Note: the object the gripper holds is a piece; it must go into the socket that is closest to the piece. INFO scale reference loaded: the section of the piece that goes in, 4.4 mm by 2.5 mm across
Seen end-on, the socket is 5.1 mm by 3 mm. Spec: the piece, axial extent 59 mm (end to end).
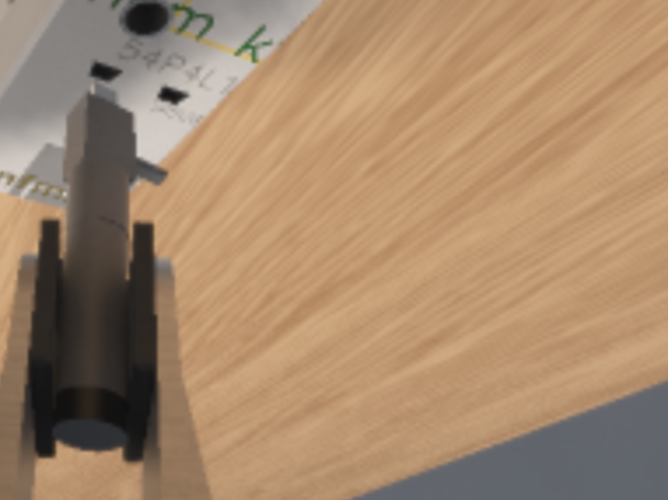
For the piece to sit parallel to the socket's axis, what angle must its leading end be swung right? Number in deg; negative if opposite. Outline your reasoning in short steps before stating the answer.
Leading end at x=101, y=90
50 mm back along its center line: x=92, y=368
If it were straight, that would be at x=115, y=394
The difference has a component of 21.3 px left
At about 8.24 px/mm, that's 21.3 / 8.24 = 2.6 mm
Its tail end leans asin(2.6 / 50) = 3° that way, so its leading end points right
Final answer: -3
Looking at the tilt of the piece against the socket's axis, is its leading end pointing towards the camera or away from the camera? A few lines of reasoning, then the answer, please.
Leading end at x=101, y=90
50 mm back along its center line: x=92, y=368
If it were straight, that would be at x=115, y=394
The difference has a component of 22.0 px towards the camera
At about 3.01 px/mm, that's 22.0 / 3.01 = 7.3 mm
Its tail end leans asin(7.3 / 50) = 8° that way, so its leading end points away from the camera
Final answer: away
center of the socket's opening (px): x=104, y=72
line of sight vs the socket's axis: 47 degrees
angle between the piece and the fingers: 0 degrees
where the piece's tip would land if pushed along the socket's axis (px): x=100, y=67
